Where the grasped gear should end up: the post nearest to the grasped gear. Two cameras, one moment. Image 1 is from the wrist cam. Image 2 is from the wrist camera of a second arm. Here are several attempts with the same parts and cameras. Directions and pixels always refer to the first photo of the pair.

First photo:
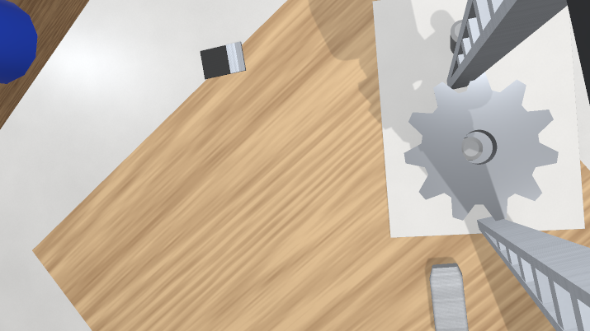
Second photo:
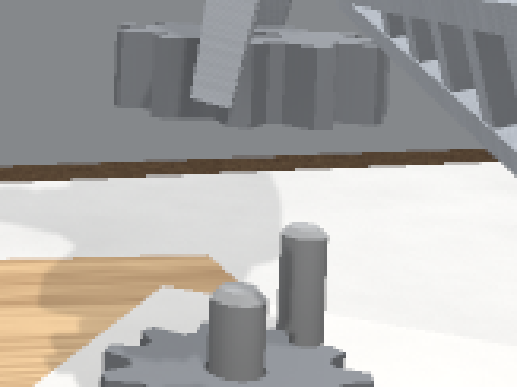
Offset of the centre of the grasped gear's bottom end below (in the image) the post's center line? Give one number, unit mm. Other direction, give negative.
0.0

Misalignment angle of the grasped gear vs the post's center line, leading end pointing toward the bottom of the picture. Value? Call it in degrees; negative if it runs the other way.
0
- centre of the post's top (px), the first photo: [471, 148]
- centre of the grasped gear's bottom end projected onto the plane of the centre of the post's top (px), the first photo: [471, 148]

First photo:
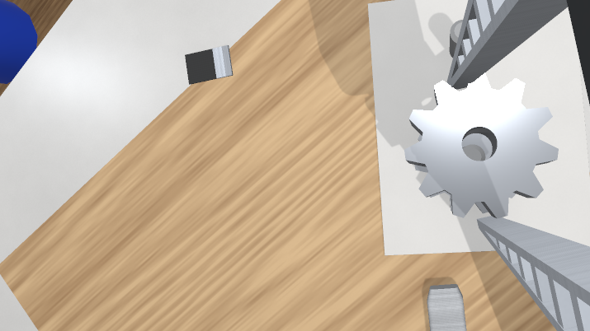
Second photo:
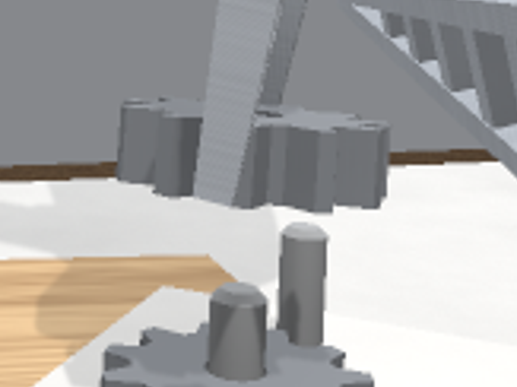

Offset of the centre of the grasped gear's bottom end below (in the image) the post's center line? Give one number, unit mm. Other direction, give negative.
-2.4

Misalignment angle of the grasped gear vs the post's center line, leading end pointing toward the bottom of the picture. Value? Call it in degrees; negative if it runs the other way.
3
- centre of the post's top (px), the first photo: [472, 156]
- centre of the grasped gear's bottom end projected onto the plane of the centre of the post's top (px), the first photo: [472, 151]

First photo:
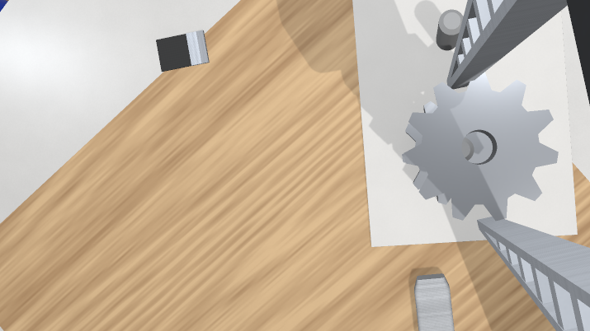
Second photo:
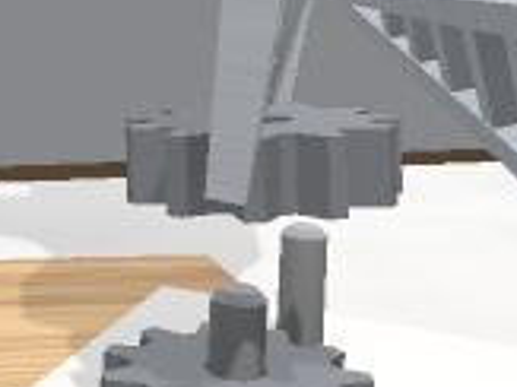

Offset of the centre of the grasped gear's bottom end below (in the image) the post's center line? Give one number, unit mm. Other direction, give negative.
-0.6

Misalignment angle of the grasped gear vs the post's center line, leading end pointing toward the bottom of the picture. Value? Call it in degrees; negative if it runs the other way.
0
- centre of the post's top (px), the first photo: [461, 149]
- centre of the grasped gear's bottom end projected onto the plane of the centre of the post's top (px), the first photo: [469, 148]

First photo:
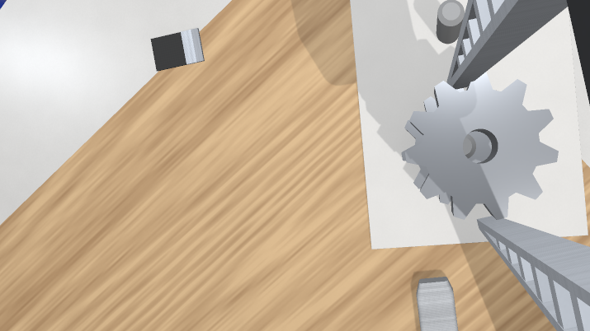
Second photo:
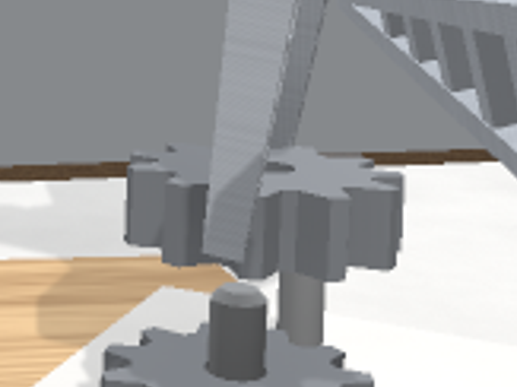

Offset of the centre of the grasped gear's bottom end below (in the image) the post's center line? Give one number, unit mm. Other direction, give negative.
0.7

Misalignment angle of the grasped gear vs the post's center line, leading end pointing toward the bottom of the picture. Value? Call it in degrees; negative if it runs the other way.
0
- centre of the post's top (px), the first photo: [462, 146]
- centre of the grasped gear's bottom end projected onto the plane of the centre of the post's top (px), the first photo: [472, 147]
